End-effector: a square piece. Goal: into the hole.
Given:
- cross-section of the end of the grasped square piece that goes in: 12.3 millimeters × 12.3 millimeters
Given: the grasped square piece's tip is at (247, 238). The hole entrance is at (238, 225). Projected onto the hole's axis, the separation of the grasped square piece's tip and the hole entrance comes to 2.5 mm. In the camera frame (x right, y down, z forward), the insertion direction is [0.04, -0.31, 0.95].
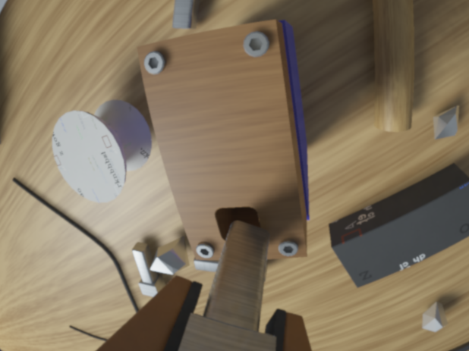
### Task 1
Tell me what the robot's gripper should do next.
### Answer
Turn the square piece 28° counterclockwise, as seen from its tail end. Move the square piece 3.6 mm left and 2.2 mm towards the camera. Then slide it straight in.
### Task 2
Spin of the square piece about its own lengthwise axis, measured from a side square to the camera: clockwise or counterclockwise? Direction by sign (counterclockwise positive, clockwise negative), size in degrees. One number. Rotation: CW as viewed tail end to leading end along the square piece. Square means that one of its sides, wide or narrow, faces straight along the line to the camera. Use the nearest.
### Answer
-7
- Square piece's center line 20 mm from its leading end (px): (237, 284)
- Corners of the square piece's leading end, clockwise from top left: (234, 219), (269, 231), (258, 255), (226, 245)
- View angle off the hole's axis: 39°
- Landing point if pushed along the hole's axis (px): (248, 233)
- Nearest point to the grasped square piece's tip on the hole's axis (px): (237, 230)
